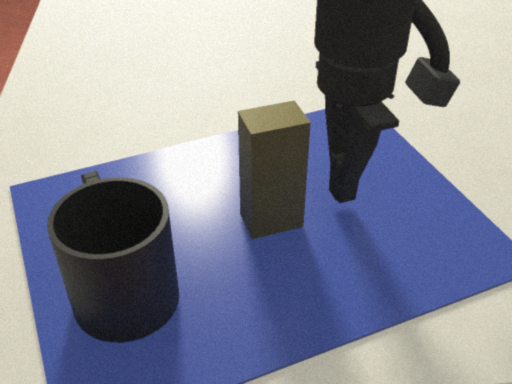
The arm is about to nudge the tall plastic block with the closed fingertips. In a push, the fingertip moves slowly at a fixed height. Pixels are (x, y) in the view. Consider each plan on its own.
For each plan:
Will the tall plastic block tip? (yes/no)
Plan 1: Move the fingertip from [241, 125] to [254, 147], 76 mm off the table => yes
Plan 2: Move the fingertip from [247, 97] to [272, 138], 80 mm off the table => yes
